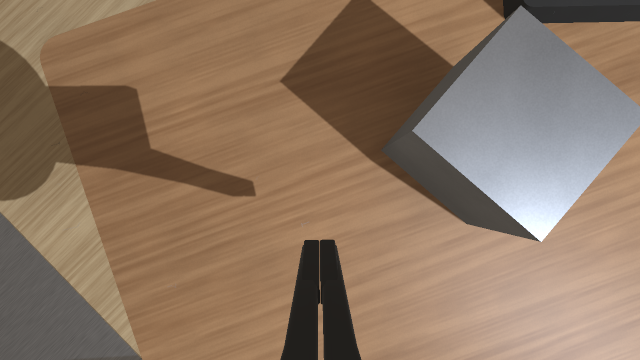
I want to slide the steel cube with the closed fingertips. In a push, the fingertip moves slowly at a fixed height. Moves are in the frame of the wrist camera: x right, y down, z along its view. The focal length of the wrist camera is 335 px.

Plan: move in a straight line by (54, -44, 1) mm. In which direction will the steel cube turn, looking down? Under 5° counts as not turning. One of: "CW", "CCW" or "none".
CW
